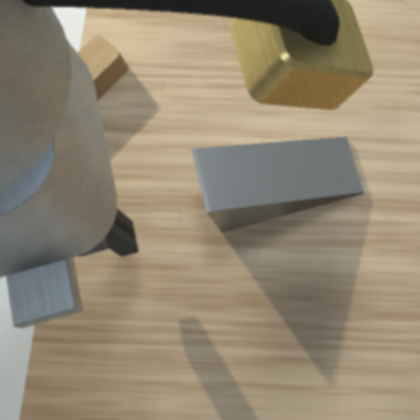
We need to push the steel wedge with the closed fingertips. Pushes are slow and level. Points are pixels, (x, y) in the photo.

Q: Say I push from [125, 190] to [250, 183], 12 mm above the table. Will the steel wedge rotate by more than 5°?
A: No.
